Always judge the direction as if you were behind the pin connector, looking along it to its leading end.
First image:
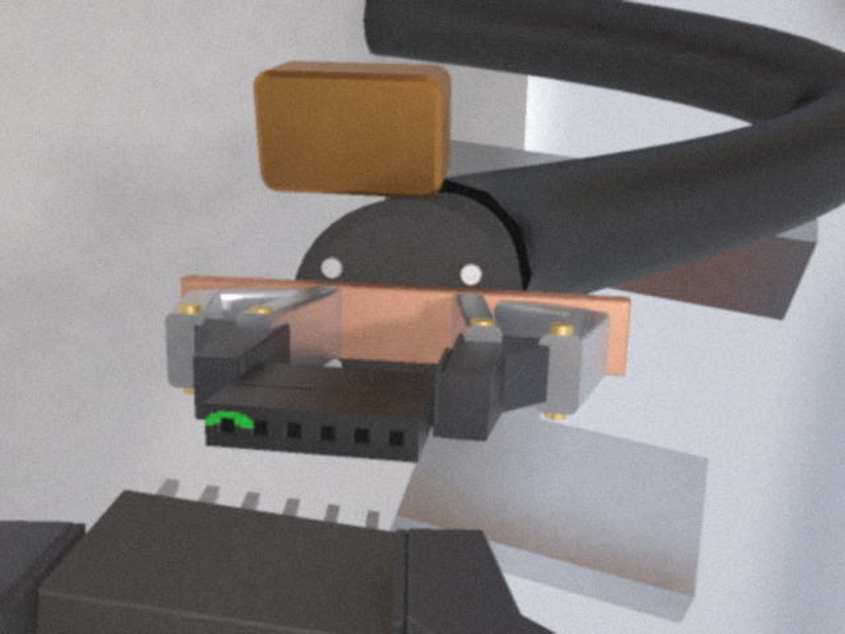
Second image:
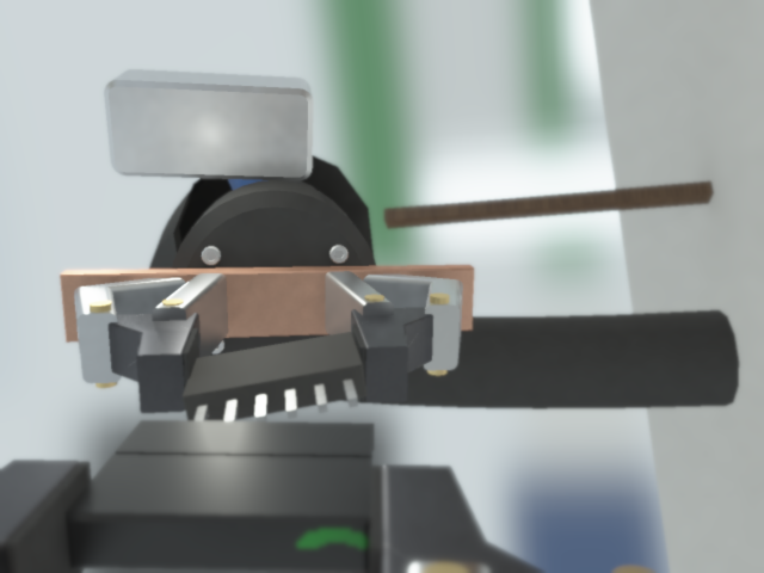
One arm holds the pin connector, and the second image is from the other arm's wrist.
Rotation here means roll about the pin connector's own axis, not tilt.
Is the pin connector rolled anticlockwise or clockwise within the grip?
Clockwise
